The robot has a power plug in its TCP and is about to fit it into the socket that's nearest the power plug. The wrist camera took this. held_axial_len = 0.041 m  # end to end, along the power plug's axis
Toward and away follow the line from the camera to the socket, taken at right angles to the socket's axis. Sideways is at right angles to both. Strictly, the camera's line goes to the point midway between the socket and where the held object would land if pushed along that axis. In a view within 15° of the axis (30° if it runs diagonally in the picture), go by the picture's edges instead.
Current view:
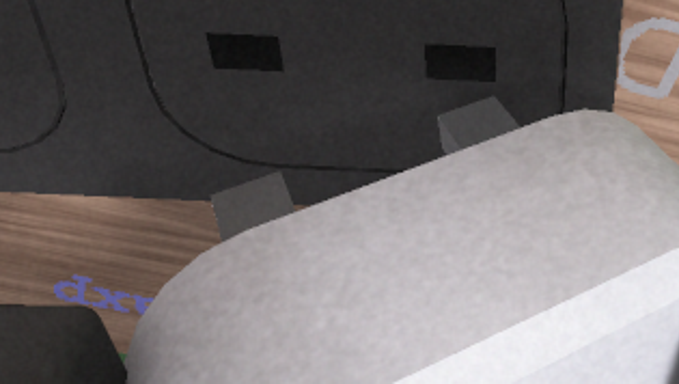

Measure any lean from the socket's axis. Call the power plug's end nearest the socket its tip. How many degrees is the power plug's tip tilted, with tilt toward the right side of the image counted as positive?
-23°
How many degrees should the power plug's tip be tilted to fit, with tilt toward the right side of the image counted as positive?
23°
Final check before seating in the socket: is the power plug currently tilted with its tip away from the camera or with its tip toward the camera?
It is tilted with its tip 25° away from the camera.
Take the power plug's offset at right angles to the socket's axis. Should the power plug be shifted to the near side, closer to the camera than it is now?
Yes
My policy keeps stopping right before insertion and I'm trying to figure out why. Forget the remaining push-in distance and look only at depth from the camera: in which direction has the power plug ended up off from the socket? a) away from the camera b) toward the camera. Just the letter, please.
a
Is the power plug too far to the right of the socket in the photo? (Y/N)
Y
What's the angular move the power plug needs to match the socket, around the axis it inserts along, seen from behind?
4 degrees clockwise
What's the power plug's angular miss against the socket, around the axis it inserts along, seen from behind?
4 degrees counterclockwise
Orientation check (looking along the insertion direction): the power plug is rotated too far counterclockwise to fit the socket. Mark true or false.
True
